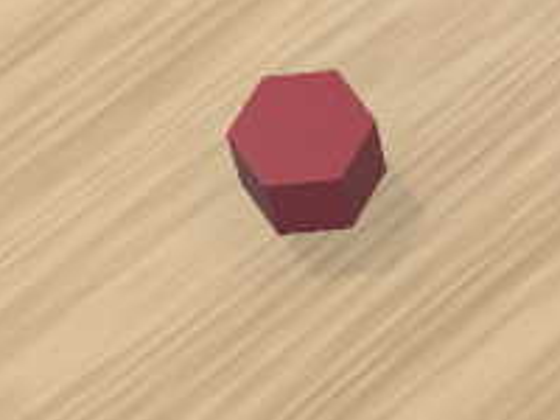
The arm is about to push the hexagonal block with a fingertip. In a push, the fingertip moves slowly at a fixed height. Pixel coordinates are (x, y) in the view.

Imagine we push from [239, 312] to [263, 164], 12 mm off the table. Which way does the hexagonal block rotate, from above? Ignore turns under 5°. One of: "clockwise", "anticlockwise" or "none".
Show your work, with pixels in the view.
In the view, it goes mostly up.
The center of mass is at [307, 152].
The push's line passes left of the center of mass.
Pushing up, left of the center of mass, turns it clockwise.
Answer: clockwise
